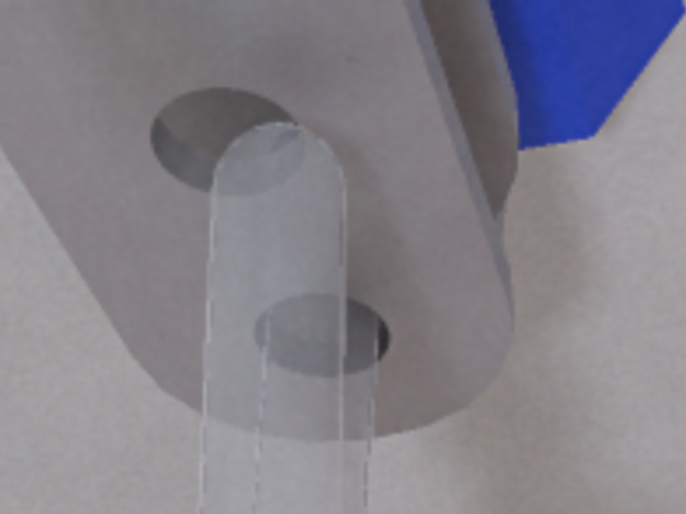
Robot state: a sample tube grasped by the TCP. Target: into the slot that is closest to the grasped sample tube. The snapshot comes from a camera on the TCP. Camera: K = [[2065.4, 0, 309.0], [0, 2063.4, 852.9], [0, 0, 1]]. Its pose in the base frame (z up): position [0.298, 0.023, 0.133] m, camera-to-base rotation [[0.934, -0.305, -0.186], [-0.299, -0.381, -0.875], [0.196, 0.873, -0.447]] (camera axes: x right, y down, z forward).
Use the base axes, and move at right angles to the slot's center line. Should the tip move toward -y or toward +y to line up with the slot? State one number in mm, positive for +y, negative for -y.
-2.6
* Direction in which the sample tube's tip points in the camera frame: [0.02, -0.92, 0.38]
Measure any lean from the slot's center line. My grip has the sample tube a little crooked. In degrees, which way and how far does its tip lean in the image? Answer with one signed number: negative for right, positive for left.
3°
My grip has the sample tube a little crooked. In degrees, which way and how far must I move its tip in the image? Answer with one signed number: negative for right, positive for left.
-3°
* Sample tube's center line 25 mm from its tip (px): (270, 485)
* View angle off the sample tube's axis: 48°
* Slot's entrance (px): (227, 143)
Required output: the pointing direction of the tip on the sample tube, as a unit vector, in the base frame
[0.23, 0.01, -0.97]
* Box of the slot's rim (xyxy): [150, 88, 304, 195]
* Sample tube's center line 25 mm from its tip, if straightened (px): (251, 485)
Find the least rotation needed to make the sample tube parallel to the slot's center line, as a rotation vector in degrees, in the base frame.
[-1, -3, 0]
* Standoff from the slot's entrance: 3.0 mm
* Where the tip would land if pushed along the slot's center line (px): (283, 103)
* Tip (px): (280, 142)
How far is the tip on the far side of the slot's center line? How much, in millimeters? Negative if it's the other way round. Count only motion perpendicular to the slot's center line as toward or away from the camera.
-4.1
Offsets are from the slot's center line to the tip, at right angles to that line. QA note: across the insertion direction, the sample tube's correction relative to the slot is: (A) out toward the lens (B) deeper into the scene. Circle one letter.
B
